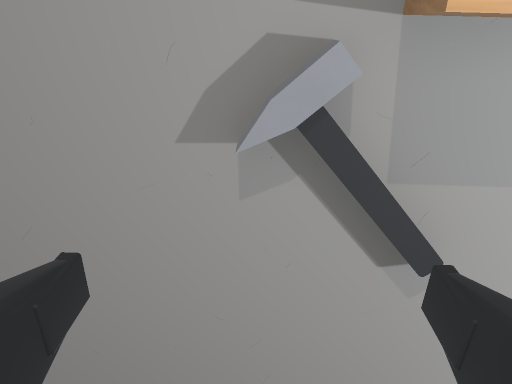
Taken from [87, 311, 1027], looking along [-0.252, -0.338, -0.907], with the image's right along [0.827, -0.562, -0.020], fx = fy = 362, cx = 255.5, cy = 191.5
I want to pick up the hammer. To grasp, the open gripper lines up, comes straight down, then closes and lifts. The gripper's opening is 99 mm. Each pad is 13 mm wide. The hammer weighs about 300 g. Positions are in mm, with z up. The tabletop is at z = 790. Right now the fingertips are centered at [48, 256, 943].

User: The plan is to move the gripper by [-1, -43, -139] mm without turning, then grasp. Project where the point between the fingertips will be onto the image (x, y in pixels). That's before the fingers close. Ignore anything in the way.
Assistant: [293, 192]

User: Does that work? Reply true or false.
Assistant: false

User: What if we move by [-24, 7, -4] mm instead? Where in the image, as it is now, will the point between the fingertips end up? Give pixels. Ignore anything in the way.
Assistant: [180, 292]

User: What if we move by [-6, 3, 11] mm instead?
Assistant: [229, 308]

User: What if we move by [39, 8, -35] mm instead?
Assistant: [337, 149]

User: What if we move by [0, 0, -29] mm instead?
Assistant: [257, 230]
